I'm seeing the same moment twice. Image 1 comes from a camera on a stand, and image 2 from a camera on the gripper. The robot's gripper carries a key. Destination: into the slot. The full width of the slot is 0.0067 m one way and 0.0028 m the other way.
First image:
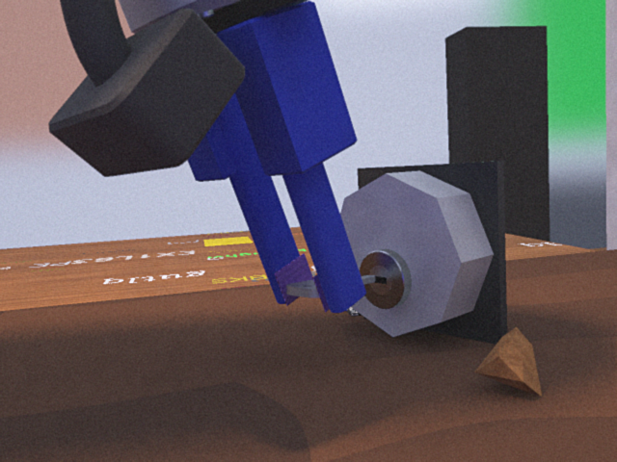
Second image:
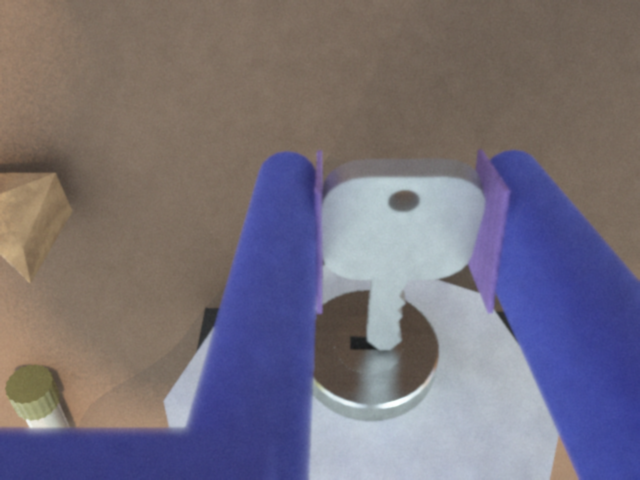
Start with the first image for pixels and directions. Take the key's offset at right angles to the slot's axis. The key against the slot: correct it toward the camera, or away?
toward the camera
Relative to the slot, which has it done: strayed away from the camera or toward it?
away
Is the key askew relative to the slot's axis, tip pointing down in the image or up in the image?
Down
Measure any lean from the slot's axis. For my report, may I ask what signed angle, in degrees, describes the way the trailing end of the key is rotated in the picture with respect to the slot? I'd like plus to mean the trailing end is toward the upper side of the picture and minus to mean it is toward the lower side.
+2.4°
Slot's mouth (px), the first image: [380, 280]
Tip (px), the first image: [373, 278]
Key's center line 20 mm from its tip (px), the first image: [339, 284]
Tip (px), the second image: [384, 344]
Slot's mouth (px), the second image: [369, 343]
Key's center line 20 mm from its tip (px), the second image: [392, 273]
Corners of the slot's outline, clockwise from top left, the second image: [349, 336], [388, 336], [388, 350], [349, 349]
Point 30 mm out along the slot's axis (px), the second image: [376, 223]
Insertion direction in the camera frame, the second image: [0.03, 0.68, 0.74]
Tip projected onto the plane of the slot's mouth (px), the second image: [383, 347]
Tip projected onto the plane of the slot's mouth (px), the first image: [375, 277]
